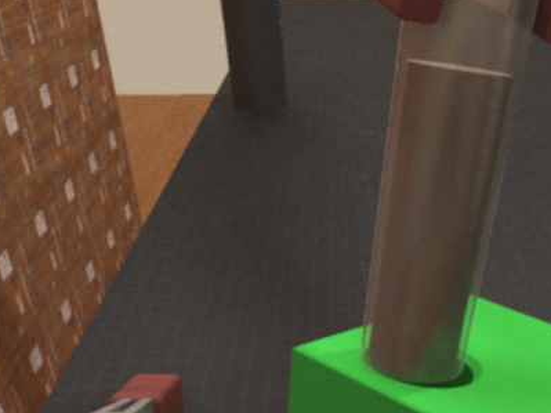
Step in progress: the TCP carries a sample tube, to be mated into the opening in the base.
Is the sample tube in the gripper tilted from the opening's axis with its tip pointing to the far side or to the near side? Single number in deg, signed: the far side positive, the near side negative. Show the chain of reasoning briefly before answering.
If it were straight, the sample tube would be seen about 66° from end-on
It's seen about 66° from end-on
Its tail end leans 66 - 66 = 0°
Answer: 0
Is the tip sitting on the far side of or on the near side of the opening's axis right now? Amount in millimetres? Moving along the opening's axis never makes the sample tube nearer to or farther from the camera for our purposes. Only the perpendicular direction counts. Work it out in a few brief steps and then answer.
Tip at (411, 362), opening at (423, 361)
Gap along the axis ≈ 0.3 mm
Pushed straight in, it lands at (410, 363)
Its miss has a component of 4.4 px to the near side
Scale that way ≈ 1.5 px/mm
Offset = 4.4 / 1.5 = 2.9 mm
Answer: near side, 2.9 mm
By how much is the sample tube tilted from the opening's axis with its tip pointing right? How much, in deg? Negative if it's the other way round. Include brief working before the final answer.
Tip at (411, 362)
50 mm back along its center line: (442, 169)
If it were straight, that would be at (441, 168)
The difference has a component of 1.1 px right
At about 4.28 px/mm, that's 1.1 / 4.28 = 0.3 mm
Its tail end leans asin(0.3 / 50) = 0° that way
Answer: 0
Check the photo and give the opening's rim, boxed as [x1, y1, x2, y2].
[371, 340, 475, 384]
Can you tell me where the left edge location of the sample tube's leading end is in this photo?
(365, 355)
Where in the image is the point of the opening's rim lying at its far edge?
(426, 341)
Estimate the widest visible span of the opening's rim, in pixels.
104 px
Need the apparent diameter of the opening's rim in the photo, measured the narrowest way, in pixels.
42 px
